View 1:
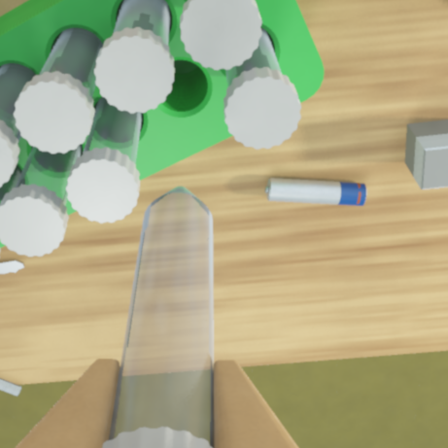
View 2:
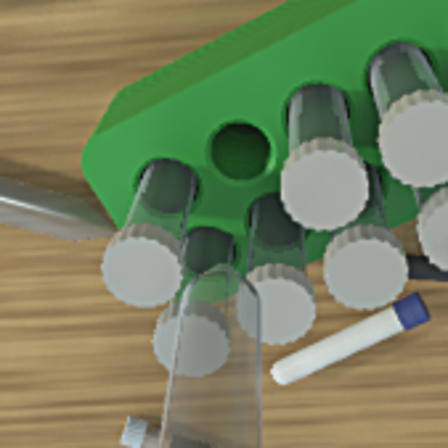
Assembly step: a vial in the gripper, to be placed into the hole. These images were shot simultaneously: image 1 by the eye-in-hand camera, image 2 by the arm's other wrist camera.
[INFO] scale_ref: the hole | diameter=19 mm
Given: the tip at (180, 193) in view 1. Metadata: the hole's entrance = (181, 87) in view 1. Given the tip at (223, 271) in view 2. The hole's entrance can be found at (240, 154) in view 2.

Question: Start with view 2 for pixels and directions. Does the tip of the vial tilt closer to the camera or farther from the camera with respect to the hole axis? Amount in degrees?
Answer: 1 degree farther
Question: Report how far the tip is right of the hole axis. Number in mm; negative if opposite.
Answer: -0.2
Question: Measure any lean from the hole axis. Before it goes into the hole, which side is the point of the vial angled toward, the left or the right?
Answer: It's angled toward the left.
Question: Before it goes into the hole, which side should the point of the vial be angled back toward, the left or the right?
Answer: It should be angled back toward the right.
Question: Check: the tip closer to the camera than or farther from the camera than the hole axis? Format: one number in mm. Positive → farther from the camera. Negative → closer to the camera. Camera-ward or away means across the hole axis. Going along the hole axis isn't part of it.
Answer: -1.2
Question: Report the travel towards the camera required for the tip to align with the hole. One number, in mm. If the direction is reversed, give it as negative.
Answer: -1.2
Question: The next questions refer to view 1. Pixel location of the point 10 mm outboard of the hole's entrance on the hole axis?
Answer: (180, 98)
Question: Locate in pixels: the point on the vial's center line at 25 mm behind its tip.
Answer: (176, 245)
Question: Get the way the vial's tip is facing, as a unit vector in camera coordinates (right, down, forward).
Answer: [0.01, -0.55, 0.83]
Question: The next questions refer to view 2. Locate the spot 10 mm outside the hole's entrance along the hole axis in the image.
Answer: (239, 166)
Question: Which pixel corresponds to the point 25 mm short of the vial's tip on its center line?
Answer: (219, 331)
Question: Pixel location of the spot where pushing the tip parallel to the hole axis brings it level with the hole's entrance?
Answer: (240, 150)
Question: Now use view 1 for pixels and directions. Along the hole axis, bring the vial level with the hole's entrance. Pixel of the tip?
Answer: (181, 91)
